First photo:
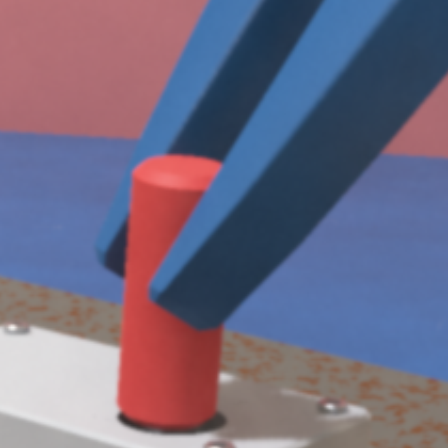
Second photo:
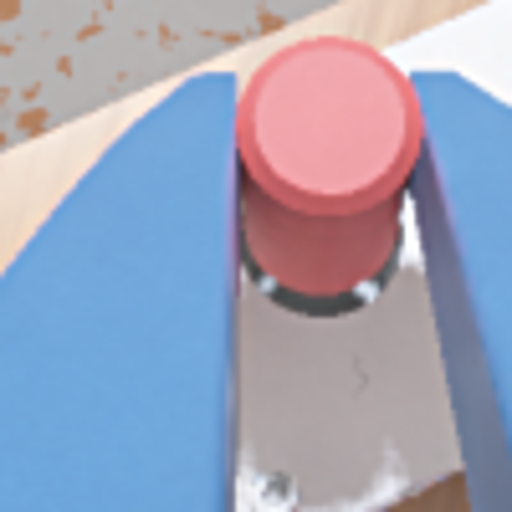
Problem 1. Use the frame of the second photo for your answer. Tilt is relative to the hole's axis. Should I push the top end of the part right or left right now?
Right
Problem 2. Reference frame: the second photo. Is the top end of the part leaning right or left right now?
Left
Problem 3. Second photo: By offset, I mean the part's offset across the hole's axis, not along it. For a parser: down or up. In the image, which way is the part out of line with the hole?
up
